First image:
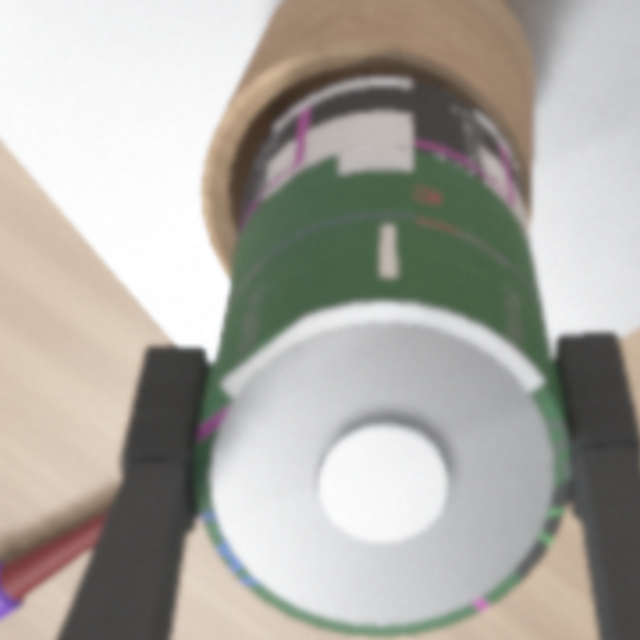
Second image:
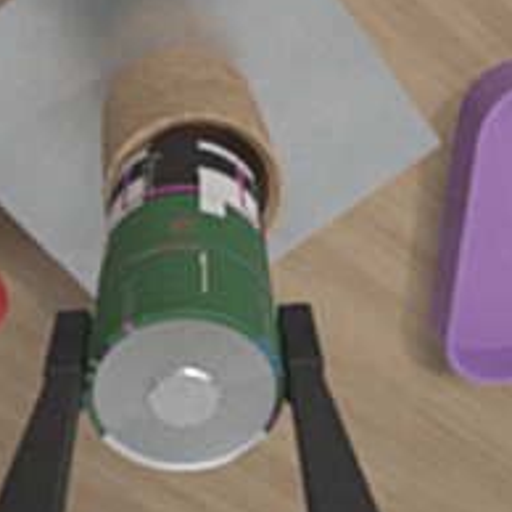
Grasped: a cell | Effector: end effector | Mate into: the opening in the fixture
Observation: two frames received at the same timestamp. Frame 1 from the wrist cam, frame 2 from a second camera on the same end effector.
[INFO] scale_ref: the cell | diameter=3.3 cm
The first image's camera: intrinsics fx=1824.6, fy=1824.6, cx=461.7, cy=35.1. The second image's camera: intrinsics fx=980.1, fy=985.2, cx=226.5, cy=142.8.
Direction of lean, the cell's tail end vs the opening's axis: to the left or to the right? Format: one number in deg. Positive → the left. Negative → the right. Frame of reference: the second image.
5

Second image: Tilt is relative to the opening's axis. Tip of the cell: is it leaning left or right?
Right.

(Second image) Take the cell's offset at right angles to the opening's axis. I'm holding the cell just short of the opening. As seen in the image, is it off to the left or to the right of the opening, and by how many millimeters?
To the left, 2.7 mm

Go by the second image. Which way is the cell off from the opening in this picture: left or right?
left

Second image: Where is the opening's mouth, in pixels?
(195, 197)

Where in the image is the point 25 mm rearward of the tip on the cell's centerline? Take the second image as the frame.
(184, 271)

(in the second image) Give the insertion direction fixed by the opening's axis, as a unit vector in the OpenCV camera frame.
[-0.13, -0.42, 0.90]

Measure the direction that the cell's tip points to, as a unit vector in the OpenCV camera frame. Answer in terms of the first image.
[-0.04, -0.29, 0.96]

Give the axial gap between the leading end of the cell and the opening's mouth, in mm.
3.2

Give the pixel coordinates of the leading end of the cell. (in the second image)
(184, 208)

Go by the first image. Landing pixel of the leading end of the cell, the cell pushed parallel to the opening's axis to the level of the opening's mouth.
(386, 198)

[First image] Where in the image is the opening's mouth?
(364, 204)

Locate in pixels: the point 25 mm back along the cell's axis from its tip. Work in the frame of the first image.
(383, 299)

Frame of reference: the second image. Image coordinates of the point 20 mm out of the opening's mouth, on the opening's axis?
(204, 243)

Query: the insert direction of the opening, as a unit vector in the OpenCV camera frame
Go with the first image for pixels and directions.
[0.05, -0.31, 0.95]

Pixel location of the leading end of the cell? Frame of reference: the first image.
(384, 208)

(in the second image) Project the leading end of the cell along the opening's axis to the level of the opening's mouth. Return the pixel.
(183, 201)

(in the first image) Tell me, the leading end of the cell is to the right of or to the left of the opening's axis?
right

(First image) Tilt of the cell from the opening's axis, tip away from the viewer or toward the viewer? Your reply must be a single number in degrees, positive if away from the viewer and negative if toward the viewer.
2

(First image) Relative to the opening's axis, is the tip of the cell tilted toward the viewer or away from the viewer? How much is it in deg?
2° away
